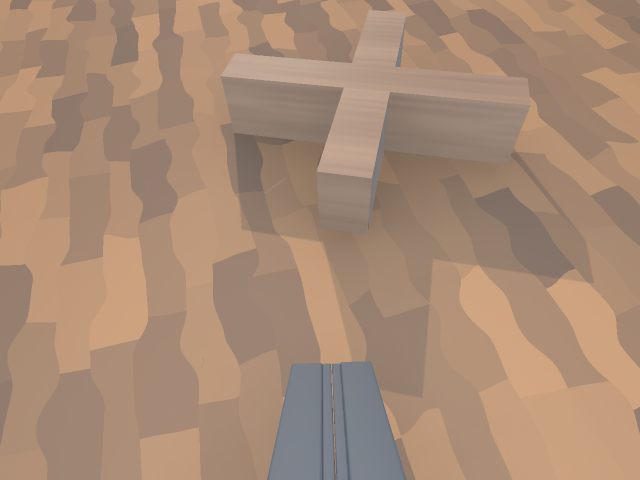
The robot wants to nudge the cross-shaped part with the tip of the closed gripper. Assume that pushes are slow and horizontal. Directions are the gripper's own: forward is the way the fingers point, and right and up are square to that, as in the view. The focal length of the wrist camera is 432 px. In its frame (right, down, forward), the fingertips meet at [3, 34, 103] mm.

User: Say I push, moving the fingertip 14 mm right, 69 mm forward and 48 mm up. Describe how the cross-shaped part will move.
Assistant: It slides along with almost no turn.

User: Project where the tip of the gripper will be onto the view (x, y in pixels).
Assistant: [361, 147]

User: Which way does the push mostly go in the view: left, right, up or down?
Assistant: up

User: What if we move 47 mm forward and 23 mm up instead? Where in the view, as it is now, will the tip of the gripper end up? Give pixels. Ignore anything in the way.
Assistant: [326, 235]

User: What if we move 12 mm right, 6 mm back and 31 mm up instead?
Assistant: [386, 268]

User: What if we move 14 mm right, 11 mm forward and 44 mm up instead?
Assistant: [385, 189]

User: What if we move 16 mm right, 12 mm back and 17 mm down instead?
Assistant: [410, 478]
